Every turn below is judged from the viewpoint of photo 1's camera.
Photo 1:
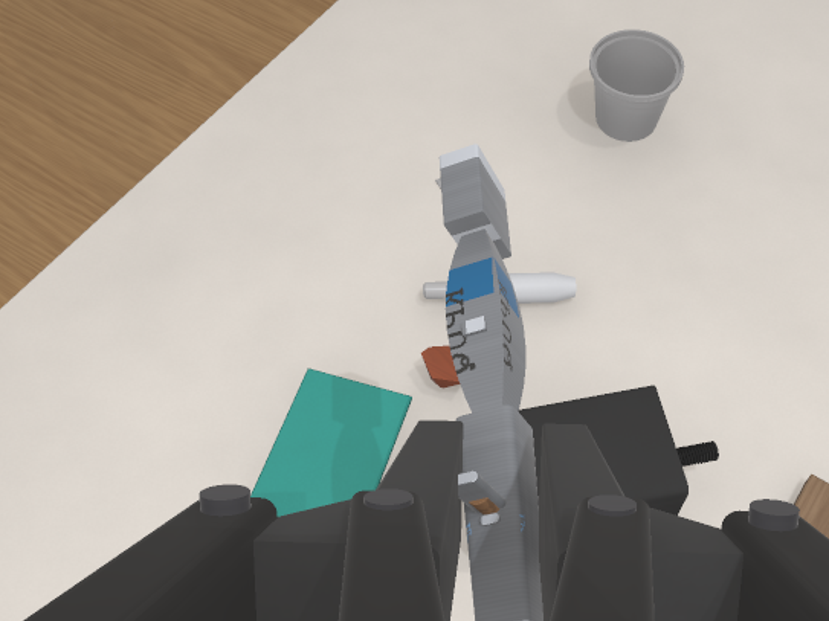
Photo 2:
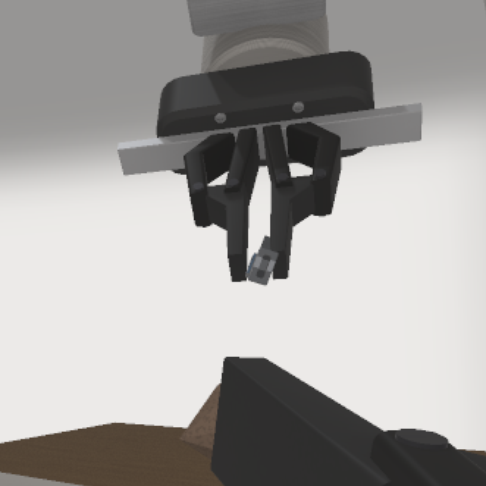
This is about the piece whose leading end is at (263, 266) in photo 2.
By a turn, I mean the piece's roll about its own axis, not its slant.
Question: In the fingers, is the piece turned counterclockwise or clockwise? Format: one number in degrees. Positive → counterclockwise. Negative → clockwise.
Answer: 21.9
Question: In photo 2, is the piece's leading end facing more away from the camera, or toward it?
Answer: Toward
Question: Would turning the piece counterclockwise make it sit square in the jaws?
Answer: No
